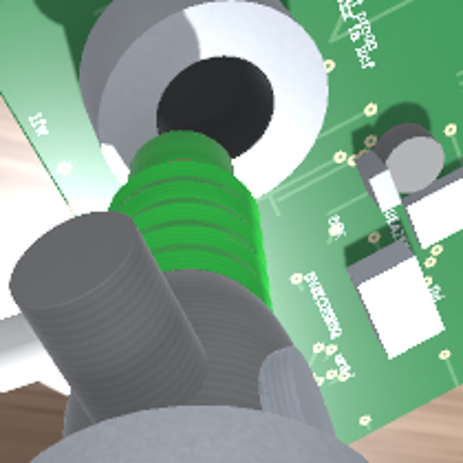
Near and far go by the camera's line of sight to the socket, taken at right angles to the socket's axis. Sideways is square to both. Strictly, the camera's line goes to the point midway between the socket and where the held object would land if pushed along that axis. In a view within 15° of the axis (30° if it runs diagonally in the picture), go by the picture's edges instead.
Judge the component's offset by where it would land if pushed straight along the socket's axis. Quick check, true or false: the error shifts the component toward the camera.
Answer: False
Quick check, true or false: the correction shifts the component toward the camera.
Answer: True
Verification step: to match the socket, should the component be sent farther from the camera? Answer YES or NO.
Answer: NO
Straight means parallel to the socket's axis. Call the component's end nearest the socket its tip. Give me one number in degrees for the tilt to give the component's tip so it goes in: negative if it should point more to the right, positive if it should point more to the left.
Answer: +13°
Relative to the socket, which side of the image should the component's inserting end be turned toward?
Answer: Left
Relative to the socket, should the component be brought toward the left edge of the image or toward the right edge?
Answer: It should be brought toward the right edge.
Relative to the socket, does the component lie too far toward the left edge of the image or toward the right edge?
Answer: It lies too far toward the left edge.
